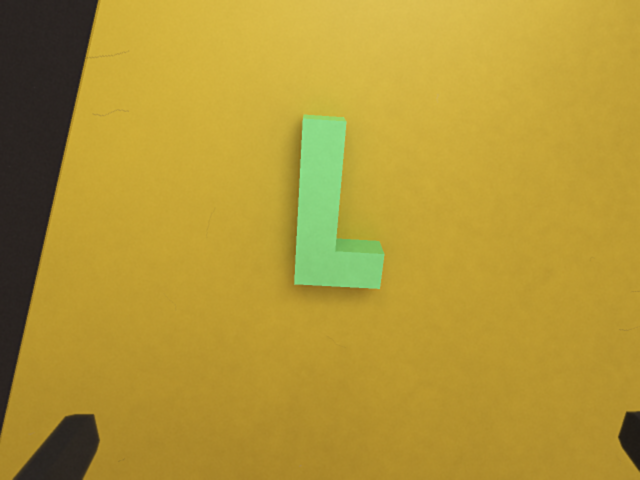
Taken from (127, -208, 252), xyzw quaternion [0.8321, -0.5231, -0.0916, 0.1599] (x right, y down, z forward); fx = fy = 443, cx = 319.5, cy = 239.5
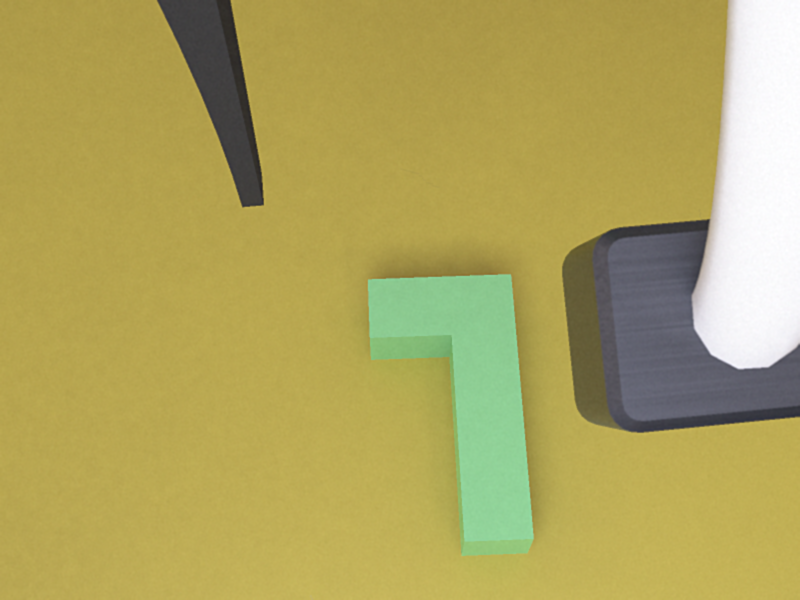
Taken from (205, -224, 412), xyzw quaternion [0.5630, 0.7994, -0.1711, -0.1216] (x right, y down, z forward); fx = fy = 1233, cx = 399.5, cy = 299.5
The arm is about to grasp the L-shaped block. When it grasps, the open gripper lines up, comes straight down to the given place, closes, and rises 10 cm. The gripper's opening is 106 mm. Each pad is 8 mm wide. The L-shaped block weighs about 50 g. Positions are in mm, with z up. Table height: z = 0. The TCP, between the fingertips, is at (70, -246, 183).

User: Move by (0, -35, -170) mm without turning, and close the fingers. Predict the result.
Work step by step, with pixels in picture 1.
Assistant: Open fingertips: (292, 222) and (477, 223)
Their height above the table: 13 mm
Way in: clear.
The fingers overlap it by 8 mm from their tips.
Width at the pads: 22 mm
Once gripped, the pads press on it head-on.
Weight: about 50 g
Center of mass: (327, 217), 7 mm horizontally from the middle of where it's gripped
The pads can hold that.
Answer: It's held firmly, and lifts cleanly.
